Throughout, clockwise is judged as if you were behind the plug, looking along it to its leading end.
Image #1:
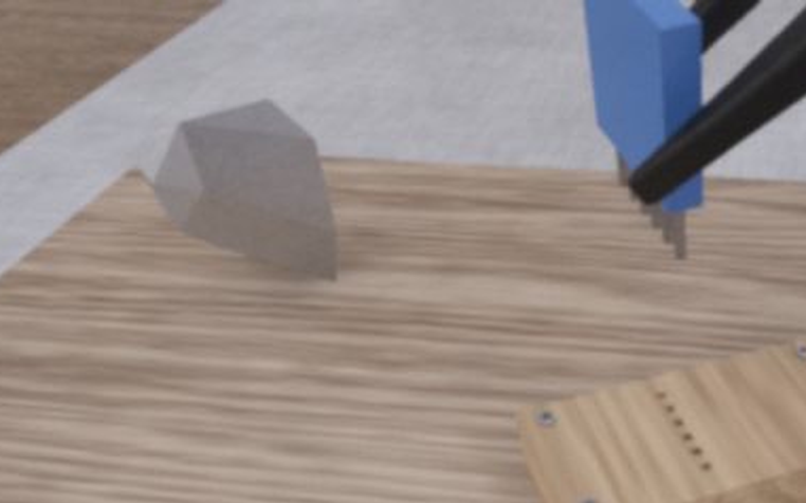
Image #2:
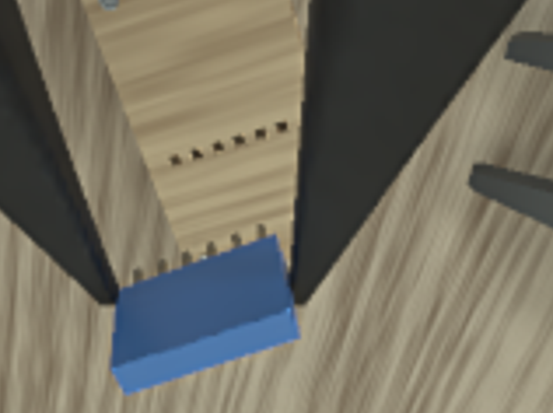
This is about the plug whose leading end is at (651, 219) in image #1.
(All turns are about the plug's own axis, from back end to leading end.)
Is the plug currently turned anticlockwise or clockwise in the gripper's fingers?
Anticlockwise
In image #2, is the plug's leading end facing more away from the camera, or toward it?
Away
